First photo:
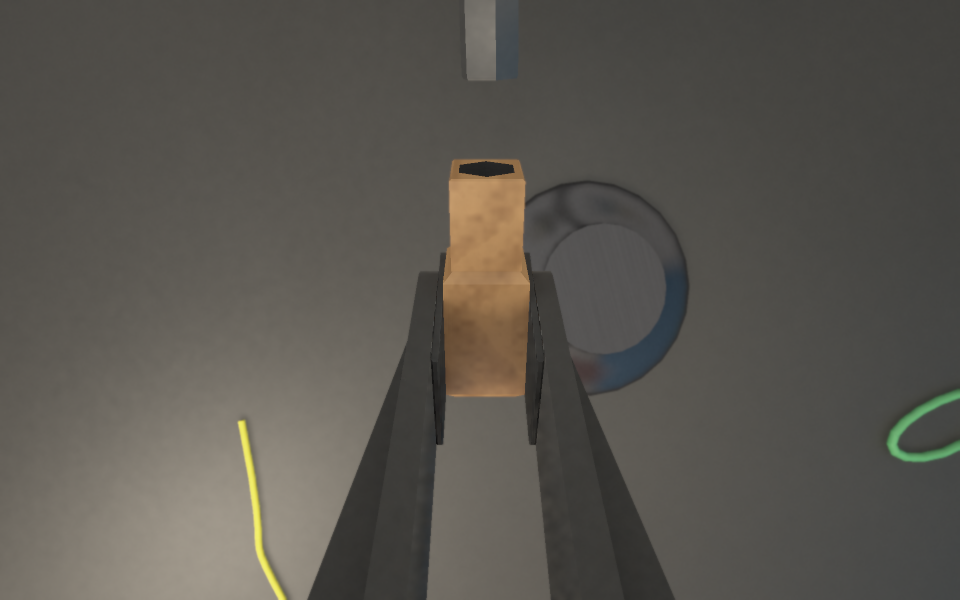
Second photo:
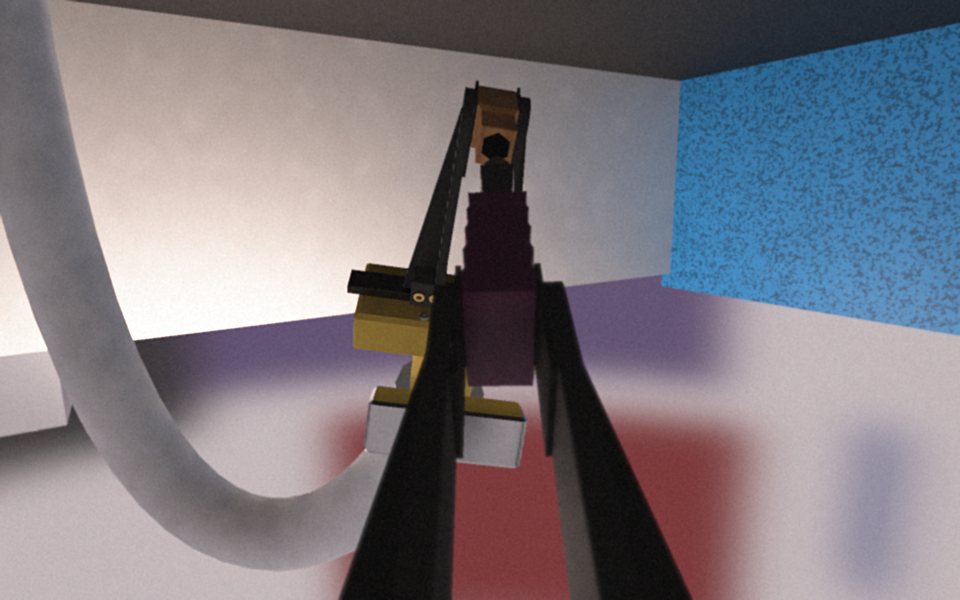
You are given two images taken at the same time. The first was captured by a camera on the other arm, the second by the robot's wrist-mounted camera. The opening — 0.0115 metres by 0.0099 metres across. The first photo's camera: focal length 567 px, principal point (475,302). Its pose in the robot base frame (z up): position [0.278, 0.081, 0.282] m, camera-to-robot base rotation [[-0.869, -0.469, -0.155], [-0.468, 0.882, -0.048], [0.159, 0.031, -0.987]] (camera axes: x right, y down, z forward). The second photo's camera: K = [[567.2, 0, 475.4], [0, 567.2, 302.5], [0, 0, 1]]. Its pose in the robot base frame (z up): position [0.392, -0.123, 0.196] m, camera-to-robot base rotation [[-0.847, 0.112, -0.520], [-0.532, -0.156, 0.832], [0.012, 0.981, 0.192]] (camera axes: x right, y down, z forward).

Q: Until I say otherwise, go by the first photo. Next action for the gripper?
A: Tilt the grasped part's tail end 2° toward the viewer, pivoting on its tip. Turn it 11° clockwise, as seen from its tail end. Move the grasped part 1.5 mm away from the viewer. Then guide it straight in.
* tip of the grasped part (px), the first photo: (489,78)
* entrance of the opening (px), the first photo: (486,168)
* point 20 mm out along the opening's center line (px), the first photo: (487,48)
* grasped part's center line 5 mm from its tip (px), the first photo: (488,45)
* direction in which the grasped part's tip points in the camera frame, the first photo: [0.03, 0.90, 0.43]
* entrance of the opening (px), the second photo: (495,147)
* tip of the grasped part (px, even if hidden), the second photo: (497,168)
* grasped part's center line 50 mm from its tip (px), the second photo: (498,235)
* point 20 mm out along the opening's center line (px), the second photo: (497,169)
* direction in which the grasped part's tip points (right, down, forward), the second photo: [0.03, -0.56, 0.83]
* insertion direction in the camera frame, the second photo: [0.00, -0.59, 0.80]
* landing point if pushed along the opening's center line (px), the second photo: (495,151)
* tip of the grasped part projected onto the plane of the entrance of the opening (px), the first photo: (488,170)
